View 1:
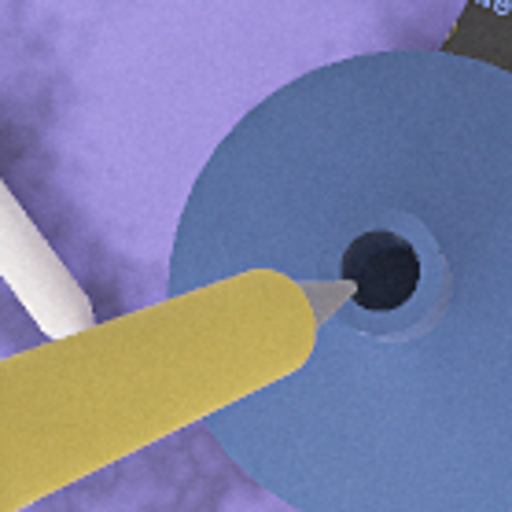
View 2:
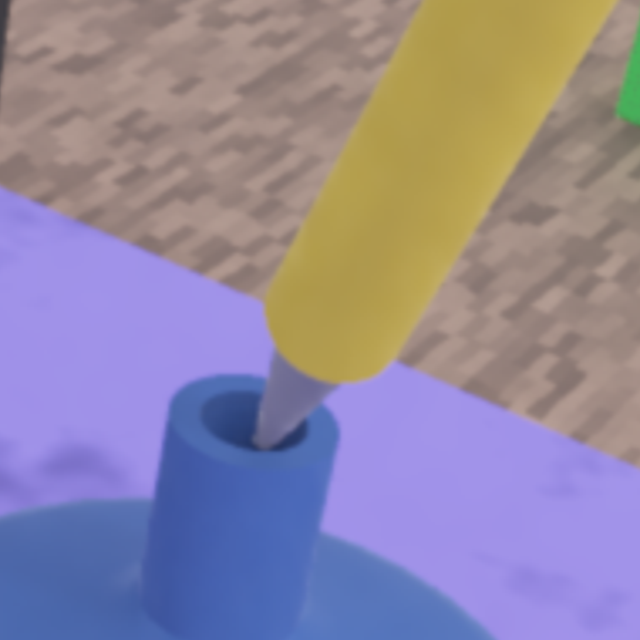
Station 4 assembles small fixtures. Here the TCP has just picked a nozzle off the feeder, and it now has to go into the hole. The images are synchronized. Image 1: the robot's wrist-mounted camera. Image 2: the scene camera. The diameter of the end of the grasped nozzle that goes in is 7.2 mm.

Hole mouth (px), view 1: (379,271)
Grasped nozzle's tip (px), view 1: (350,287)
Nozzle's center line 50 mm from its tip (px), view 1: (35,422)
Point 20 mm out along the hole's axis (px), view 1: (356,247)
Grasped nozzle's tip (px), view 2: (263,441)
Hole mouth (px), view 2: (254,420)
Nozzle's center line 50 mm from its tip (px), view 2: (498,34)
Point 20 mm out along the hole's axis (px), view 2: (298,188)
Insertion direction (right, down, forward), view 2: [-0.17, 0.81, 0.56]
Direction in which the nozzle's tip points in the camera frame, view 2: [-0.31, 0.47, 0.83]
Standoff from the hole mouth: 0.5 mm
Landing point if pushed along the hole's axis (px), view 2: (262,446)
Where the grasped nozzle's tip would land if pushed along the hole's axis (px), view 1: (351,287)

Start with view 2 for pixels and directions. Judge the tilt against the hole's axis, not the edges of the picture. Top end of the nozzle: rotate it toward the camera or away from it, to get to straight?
Away

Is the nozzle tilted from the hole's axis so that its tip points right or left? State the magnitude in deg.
Left, 11°

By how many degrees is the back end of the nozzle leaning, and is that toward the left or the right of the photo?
11°, toward the right.

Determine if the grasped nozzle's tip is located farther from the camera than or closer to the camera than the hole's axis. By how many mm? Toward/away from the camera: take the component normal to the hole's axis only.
Closer, 3.3 mm

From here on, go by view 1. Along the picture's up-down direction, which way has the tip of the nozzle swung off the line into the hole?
Upward

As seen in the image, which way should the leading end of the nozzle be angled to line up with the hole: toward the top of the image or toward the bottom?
bottom
